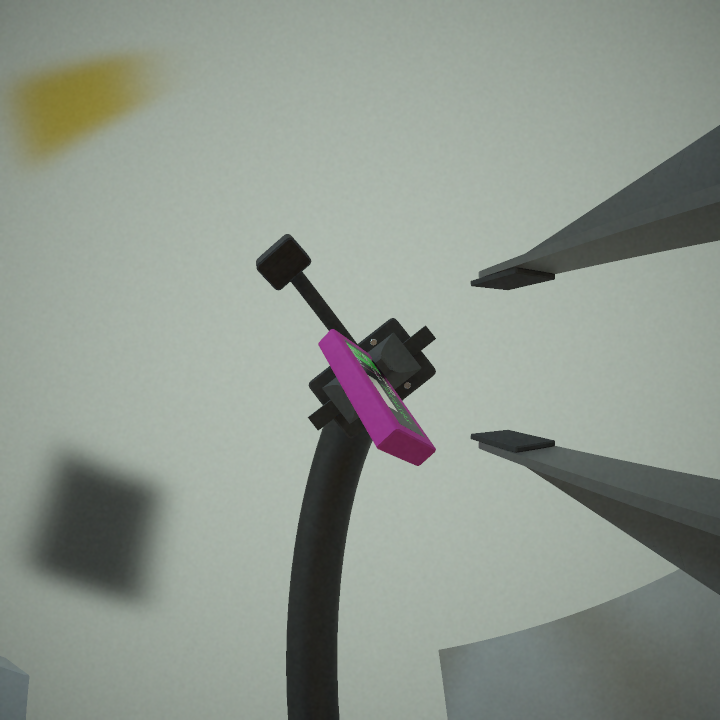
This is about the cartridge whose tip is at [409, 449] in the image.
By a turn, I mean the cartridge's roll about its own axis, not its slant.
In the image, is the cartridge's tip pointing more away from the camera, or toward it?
toward

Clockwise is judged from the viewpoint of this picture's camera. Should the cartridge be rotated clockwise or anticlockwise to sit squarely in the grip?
clockwise
